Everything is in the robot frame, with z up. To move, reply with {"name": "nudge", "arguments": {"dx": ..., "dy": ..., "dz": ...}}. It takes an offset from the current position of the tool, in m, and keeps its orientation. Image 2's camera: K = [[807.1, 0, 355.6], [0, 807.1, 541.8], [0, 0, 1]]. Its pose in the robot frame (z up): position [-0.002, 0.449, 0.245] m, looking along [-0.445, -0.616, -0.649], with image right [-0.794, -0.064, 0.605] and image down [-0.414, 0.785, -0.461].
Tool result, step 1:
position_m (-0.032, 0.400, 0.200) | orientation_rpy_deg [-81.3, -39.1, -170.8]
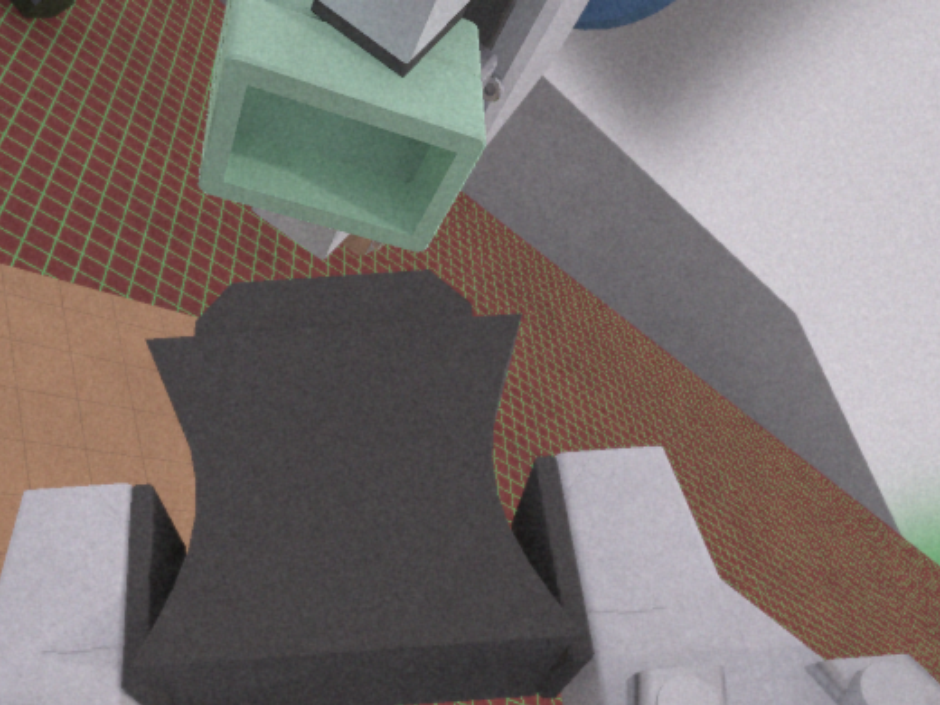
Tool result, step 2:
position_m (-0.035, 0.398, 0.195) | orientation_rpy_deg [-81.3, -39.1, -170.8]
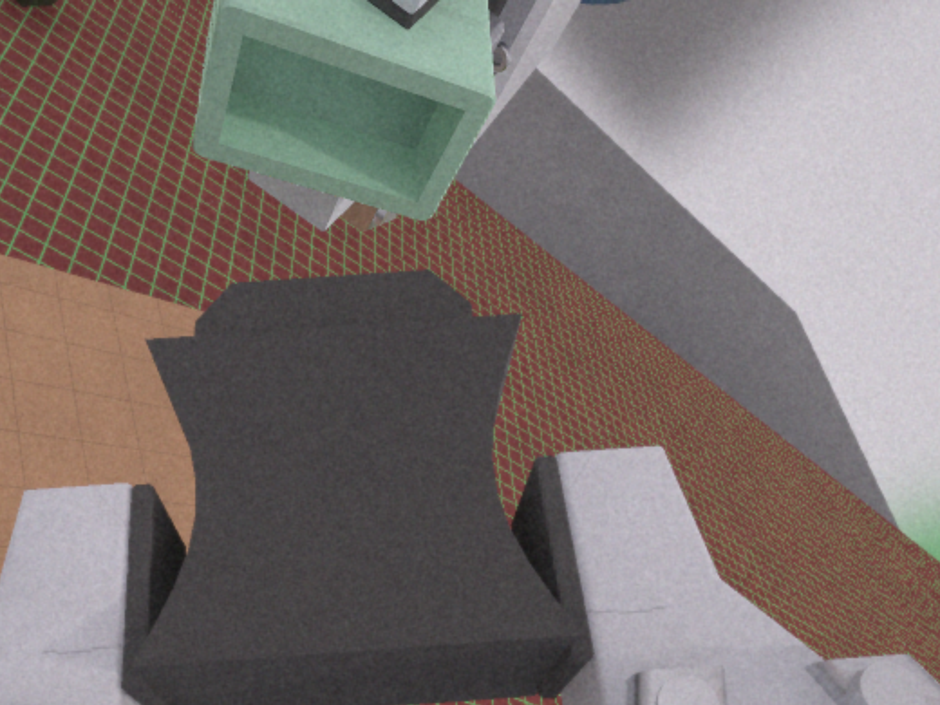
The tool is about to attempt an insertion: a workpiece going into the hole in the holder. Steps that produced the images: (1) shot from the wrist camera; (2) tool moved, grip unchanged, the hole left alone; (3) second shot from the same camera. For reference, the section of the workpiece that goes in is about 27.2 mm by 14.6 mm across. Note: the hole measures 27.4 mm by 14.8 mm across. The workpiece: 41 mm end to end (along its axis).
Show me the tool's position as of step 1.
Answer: (-0.032, 0.400, 0.200)
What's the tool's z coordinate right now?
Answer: 0.195
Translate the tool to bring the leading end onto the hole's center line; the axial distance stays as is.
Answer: {"name": "nudge", "arguments": {"dx": 0.000, "dy": 0.000, "dz": 0.000}}
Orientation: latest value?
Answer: [-81.3, -39.1, -170.8]
